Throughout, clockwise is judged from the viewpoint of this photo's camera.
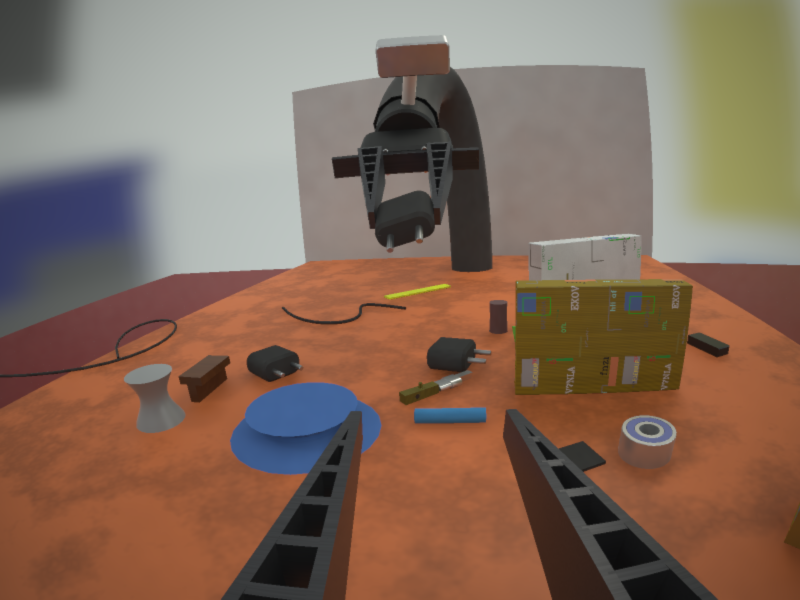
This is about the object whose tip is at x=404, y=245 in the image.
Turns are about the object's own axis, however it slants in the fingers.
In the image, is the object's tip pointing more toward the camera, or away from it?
toward
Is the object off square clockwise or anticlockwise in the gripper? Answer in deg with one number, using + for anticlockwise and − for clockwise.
17
